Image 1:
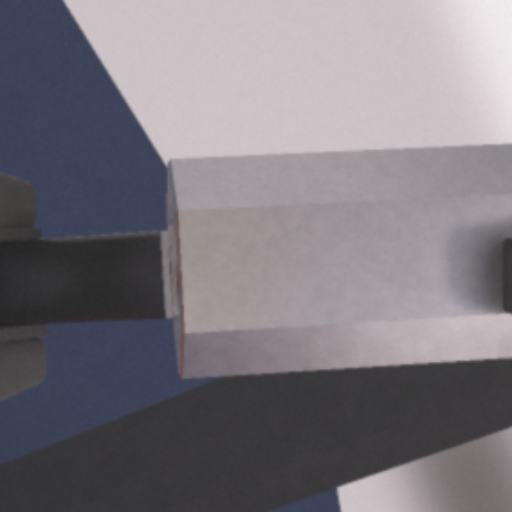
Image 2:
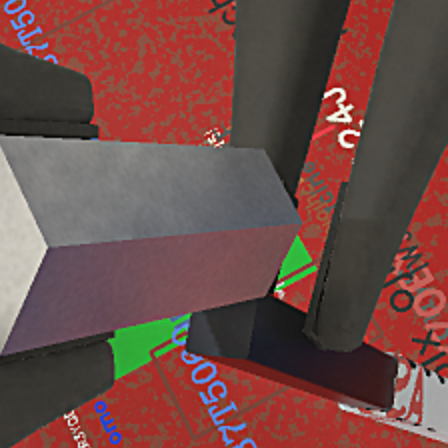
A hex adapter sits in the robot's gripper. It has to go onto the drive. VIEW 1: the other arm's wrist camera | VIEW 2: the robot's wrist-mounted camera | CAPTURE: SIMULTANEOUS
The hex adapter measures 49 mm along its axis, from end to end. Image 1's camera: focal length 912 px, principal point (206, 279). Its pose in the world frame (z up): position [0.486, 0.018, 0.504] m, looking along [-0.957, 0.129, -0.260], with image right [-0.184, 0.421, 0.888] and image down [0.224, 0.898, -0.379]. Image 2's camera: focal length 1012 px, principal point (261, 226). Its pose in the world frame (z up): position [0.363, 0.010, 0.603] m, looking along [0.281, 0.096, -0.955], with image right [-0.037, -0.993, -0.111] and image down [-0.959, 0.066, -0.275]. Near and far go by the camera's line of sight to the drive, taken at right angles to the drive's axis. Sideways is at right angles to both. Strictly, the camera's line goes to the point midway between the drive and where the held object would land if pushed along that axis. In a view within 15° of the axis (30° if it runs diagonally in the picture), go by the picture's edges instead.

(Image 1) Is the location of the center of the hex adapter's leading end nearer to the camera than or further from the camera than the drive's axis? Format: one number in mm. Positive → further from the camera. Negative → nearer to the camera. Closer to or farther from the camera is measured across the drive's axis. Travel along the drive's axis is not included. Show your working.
Image 1: leading end at (173, 269), drive at (175, 273)
Image 2: leading end at (228, 222), drive at (221, 320)
Let g be the gap along the axis, d the offset away from image 1's camera, and s the offset downward in image 1
s ≈ -0.5 mm
In image 1 it looks -0.2 mm out along the axis: 0.96 g + 0.27 d = -0.2
In image 2 it looks -12.1 mm across the axis (down is positive): 0.97 d + 0.25 s = -12.1
Solving: g = 3.3 mm, d = -12.3 mm
Answer: -12.3
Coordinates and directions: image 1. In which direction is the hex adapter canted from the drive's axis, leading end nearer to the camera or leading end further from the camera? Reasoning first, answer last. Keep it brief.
If it were straight, the hex adapter would be seen about 74° from end-on
It's seen about 93° from end-on
Its tail end leans 93 - 74 = 19° further from the camera, so its leading end points nearer to the camera
Answer: nearer
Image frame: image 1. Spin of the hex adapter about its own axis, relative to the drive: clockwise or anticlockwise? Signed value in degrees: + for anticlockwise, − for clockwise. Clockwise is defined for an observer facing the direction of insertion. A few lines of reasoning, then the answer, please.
Across its leading end, its midline runs from (167, 165) to (178, 372)
Matched to the drive, that would run from (167, 166) to (179, 372)
So it's rolled about 2° anticlockwise
Answer: +2
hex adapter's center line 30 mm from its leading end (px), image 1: (470, 253)
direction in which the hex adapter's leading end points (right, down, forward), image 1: [-1.00, 0.06, -0.08]
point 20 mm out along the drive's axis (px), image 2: (139, 286)
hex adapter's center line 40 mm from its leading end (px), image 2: (21, 239)
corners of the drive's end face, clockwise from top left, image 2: (196, 282), (259, 287), (247, 360), (183, 352)
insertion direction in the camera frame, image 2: [0.43, 0.27, 0.86]
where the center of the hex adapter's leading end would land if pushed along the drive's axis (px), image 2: (240, 229)
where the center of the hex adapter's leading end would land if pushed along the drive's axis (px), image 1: (141, 271)
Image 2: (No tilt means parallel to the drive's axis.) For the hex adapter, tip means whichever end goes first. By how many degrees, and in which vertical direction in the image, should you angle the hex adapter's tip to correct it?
17° down
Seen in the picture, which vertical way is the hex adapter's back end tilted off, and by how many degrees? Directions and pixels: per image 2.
Down, 17°
